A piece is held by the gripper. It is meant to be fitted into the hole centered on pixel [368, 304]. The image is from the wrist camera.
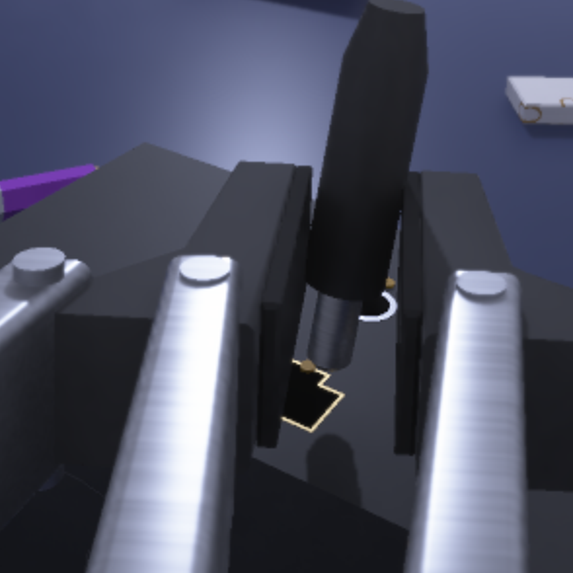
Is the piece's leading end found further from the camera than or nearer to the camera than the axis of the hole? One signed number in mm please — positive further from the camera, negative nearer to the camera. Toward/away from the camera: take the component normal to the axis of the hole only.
-20

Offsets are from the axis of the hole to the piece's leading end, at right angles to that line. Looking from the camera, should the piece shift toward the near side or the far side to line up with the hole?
Far side

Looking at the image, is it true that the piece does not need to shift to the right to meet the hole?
No

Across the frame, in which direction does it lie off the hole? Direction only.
left

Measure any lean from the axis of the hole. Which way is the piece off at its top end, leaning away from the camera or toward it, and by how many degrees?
Away from the camera, 6°

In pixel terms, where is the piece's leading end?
x=327, y=362

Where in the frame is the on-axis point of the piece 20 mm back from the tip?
x=357, y=208

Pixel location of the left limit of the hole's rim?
x=347, y=302

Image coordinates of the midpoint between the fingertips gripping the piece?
x=355, y=223

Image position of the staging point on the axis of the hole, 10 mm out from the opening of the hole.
x=374, y=240

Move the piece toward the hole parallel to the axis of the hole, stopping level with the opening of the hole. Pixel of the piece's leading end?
x=325, y=394

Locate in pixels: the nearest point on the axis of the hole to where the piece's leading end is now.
x=371, y=275

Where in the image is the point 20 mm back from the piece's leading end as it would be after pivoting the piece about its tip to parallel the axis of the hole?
x=340, y=214
